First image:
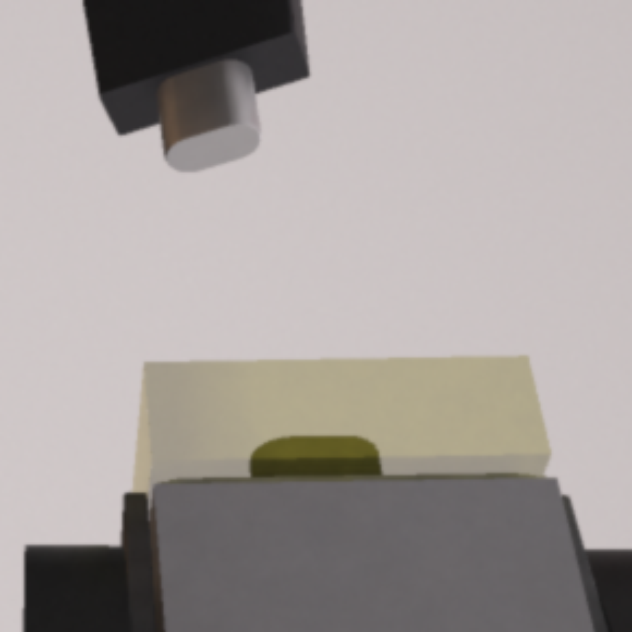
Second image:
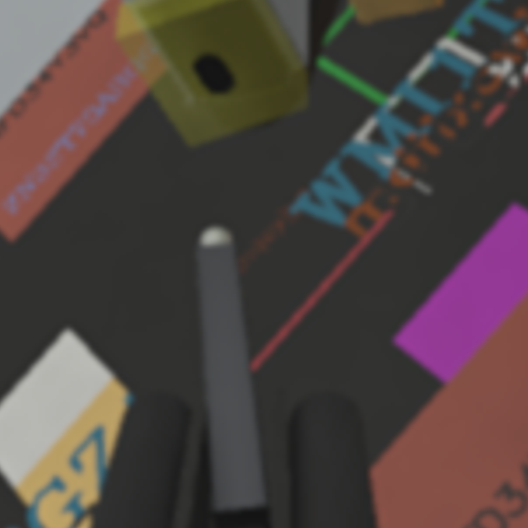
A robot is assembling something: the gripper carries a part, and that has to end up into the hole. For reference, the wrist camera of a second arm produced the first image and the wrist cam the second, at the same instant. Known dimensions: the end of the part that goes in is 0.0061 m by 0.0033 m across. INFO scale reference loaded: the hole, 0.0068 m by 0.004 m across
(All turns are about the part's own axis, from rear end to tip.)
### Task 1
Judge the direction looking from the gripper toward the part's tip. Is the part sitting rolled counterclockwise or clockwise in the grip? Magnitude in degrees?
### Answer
2.4° counterclockwise
